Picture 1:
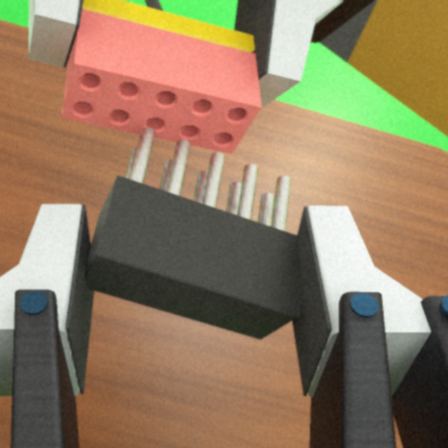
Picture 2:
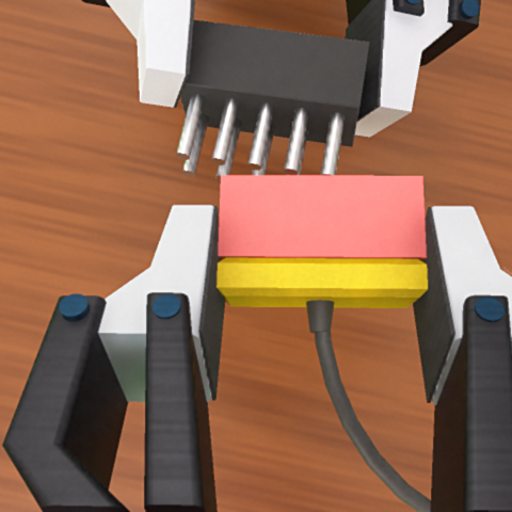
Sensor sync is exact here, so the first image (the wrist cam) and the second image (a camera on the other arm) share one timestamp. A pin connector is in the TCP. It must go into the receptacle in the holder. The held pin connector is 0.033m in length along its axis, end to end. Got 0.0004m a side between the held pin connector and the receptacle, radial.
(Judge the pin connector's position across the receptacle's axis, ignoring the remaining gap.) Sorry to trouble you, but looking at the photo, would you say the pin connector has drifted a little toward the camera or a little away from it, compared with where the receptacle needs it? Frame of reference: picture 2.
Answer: away
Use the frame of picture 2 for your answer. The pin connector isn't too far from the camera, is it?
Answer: Yes, it is.
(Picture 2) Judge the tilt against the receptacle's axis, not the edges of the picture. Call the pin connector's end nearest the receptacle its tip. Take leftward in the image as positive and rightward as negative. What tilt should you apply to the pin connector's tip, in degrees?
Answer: -9°
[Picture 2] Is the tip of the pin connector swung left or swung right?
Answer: It's swung left.
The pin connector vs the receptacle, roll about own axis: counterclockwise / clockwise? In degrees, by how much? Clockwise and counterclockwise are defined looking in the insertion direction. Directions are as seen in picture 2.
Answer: clockwise, 1 degree
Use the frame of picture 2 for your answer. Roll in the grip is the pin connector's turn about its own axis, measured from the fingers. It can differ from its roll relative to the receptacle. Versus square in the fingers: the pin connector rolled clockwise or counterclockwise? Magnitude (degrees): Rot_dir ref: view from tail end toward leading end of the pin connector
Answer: clockwise, 18 degrees
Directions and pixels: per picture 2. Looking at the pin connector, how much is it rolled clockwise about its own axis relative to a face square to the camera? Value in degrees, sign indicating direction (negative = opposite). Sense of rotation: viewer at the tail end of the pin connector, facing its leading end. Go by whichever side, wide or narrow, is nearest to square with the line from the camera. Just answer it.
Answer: 9
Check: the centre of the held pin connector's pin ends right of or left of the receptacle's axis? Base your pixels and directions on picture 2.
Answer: left
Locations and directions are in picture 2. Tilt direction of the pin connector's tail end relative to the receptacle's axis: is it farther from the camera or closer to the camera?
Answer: farther
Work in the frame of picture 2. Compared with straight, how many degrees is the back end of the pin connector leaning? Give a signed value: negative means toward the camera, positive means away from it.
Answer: +7°
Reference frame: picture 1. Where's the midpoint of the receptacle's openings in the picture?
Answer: [160, 112]
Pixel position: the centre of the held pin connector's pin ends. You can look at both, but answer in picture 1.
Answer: [211, 165]
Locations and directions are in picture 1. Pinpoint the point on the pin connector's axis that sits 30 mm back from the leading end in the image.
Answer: [189, 286]
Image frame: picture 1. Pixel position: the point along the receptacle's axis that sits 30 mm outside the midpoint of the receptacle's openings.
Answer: [160, 231]
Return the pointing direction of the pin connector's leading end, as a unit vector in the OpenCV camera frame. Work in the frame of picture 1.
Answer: [0.18, -0.87, 0.46]
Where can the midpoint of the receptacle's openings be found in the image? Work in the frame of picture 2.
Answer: [319, 189]
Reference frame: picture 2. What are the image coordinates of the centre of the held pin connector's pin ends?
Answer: [255, 175]
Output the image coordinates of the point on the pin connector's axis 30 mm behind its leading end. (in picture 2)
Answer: [278, 65]
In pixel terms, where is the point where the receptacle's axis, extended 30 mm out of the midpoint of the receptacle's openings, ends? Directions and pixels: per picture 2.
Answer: [319, 61]
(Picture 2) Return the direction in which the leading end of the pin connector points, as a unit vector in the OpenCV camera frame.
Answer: [-0.17, 0.92, -0.34]
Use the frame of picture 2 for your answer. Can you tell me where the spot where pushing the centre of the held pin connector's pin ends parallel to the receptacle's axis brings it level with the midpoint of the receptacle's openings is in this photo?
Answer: [254, 199]
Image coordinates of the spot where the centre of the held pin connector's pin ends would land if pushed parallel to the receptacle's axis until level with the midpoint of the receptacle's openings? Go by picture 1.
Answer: [210, 146]
